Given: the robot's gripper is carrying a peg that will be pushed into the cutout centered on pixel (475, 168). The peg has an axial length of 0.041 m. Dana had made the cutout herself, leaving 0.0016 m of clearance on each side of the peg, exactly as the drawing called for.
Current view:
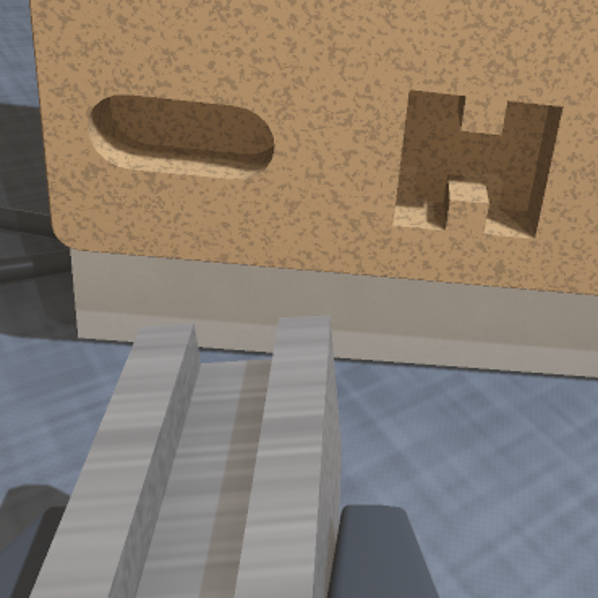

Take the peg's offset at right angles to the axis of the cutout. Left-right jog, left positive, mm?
-30.5 mm

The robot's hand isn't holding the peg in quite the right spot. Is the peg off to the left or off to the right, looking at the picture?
It's off to the left.

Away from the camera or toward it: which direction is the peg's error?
Away from the camera.

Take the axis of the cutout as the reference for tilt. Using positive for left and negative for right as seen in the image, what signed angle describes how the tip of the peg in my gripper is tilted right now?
3°

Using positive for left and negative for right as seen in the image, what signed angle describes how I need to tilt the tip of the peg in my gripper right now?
-3°

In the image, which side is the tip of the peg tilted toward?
Left

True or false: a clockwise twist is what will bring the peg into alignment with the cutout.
True

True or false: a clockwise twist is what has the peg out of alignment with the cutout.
False
